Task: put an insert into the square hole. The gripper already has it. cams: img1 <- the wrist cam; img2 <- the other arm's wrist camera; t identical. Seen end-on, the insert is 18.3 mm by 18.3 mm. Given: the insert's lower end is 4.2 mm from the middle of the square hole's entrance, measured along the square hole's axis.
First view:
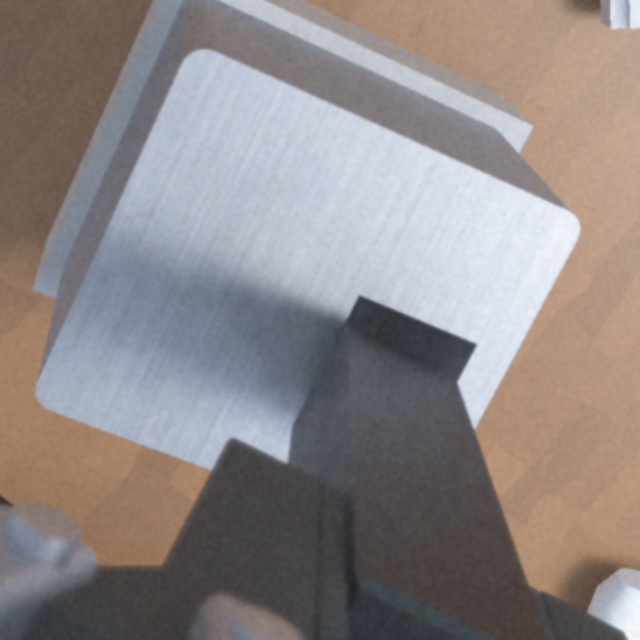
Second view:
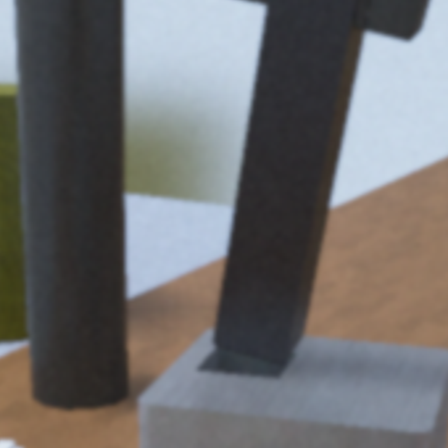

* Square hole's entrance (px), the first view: [389, 376]
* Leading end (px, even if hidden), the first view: [373, 398]
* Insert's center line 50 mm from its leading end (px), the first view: [383, 506]
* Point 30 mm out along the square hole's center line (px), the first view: [421, 468]
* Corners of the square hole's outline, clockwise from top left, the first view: [358, 294], [477, 344], [418, 455], [300, 409]
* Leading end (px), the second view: [258, 342]
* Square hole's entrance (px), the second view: [247, 361]
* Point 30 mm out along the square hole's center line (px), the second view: [248, 239]
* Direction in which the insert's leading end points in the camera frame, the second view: [-0.19, 0.84, 0.51]
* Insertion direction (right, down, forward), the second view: [-0.04, 0.92, 0.38]
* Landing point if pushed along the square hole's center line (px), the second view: [258, 358]
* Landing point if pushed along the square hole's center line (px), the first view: [369, 387]
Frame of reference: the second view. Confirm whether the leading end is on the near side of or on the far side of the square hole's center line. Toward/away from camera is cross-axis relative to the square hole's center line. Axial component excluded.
Far side
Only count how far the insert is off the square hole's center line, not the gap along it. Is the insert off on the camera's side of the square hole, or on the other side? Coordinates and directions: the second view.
the other side
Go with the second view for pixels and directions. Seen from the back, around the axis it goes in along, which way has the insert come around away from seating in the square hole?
Clockwise
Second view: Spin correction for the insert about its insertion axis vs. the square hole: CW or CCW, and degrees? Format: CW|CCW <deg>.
CCW 2.2
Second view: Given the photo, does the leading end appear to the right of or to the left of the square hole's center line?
Right
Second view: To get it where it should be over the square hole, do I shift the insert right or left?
left
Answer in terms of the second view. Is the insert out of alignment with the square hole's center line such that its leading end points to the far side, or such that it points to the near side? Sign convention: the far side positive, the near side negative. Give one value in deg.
9.2
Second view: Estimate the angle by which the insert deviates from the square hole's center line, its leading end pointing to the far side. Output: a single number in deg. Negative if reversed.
9.2
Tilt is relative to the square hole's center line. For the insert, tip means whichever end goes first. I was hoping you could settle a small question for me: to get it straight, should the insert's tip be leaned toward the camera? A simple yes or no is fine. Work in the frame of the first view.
Yes
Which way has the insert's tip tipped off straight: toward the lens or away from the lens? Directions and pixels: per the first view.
Away from the lens, by 12.0°.
